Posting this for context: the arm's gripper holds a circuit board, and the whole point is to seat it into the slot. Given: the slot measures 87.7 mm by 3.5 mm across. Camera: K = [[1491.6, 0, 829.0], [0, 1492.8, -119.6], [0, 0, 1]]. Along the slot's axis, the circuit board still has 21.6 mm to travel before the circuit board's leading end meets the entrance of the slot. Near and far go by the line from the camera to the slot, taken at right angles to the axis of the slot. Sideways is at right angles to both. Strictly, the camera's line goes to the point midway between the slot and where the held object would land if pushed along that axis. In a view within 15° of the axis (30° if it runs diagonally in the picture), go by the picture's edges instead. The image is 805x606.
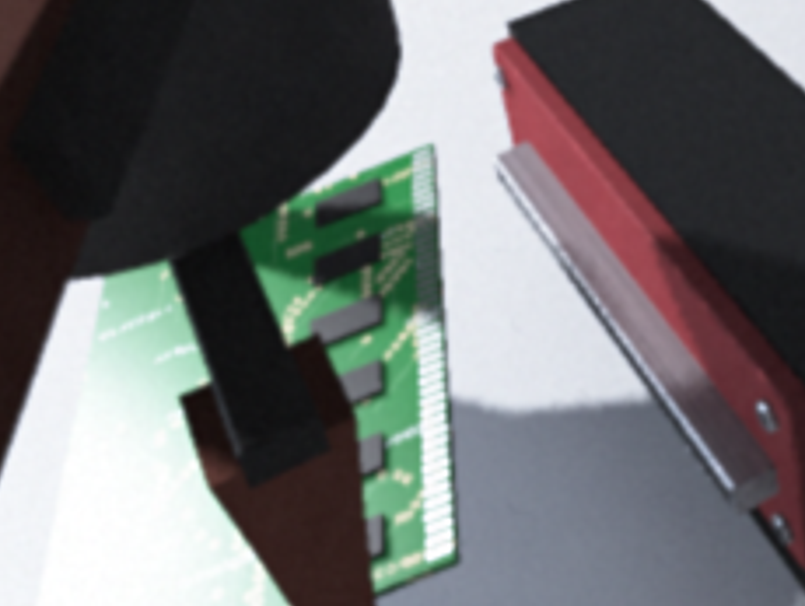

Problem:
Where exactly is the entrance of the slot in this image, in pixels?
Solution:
(597, 312)
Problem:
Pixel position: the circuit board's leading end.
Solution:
(444, 322)
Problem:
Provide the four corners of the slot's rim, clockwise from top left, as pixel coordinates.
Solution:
(496, 165), (727, 488), (729, 504), (499, 179)
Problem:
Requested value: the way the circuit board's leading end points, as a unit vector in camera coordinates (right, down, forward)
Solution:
[0.93, -0.37, 0.06]
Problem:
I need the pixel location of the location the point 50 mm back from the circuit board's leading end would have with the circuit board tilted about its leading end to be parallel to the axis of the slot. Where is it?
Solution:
(114, 476)
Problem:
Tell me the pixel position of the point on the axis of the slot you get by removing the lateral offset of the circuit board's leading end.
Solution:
(470, 373)
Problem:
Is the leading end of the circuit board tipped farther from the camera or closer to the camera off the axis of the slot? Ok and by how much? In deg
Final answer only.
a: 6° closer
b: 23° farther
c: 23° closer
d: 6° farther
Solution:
c
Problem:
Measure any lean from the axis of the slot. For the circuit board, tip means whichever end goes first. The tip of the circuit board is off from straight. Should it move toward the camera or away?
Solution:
away
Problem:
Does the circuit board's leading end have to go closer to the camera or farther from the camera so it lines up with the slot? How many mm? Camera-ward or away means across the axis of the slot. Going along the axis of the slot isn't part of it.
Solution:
Can't tell exactly from this view: somewhere between 8.0 mm closer and 3.0 mm farther. I'd look again from closer, or from another side.
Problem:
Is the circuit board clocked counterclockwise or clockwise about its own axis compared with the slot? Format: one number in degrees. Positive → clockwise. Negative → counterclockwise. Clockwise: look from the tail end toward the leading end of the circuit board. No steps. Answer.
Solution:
+2
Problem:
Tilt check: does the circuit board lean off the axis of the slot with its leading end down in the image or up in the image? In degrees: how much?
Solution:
down, 3°
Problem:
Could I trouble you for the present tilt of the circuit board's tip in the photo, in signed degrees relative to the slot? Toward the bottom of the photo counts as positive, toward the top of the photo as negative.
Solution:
+3°
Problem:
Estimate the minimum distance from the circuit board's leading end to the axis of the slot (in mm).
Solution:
10.6 mm
